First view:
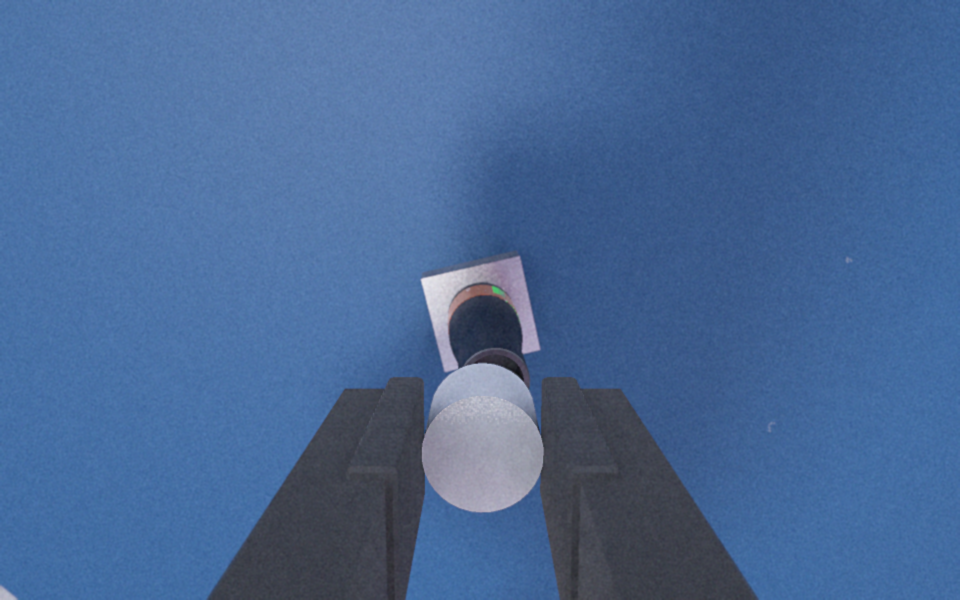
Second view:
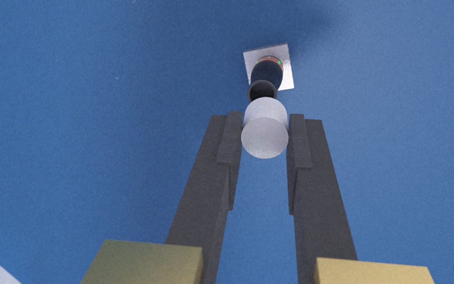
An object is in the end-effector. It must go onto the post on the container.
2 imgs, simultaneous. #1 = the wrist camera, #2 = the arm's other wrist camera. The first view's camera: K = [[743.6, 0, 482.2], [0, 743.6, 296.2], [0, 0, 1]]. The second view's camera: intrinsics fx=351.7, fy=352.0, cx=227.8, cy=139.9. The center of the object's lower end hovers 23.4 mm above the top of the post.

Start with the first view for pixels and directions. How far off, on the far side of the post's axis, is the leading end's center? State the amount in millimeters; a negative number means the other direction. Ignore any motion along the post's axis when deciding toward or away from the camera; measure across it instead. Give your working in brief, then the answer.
The first view: leading end at [482, 413], post at [494, 382]
The second view: leading end at [265, 116], post at [261, 94]
Let g be the gap along the axis, d the offset away from the first view's camera, and s the offset to the right in the first view
s ≈ -3.4 mm
In the first view it looks 5.1 mm out along the axis: 0.36 g + 0.93 d + 0.03 s = 5.1
In the second view it looks 8.9 mm out along the axis: 0.3 g - 0.89 d + 0.35 s = 8.9
Solving: g = 23.4 mm, d = -3.5 mm
So: -3.5
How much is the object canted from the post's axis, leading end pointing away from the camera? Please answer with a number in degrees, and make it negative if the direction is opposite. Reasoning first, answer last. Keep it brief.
If it were straight, the object would be seen about 23° from end-on
It's seen about 18° from end-on
Its tail end leans 23 - 18 = 5° towards the camera, so its leading end points away from the camera
So: 5
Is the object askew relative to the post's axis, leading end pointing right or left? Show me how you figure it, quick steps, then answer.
Leading end at [482, 413]
20 mm back along its center line: [482, 453]
If it were straight, that would be at [489, 463]
The difference has a component of 5.0 px left
At about 6.41 px/mm, that's 5.0 / 6.41 = 0.8 mm
Its tail end leans asin(0.8 / 20) = 2° that way, so its leading end points right
So: Right
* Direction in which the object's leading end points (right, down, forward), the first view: [0.00, -0.16, 0.99]
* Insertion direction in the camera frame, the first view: [-0.05, -0.24, 0.97]
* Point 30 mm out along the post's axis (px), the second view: [256, 115]
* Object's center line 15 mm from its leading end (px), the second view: [264, 132]
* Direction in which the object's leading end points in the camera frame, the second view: [0.12, -0.49, 0.87]
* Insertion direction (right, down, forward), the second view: [0.17, -0.41, 0.90]
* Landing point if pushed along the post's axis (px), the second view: [269, 100]
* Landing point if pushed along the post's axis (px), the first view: [476, 370]
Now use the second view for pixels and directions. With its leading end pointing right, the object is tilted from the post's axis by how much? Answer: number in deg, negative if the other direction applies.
-4
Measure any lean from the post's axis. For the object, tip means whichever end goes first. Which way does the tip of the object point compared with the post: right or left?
Left
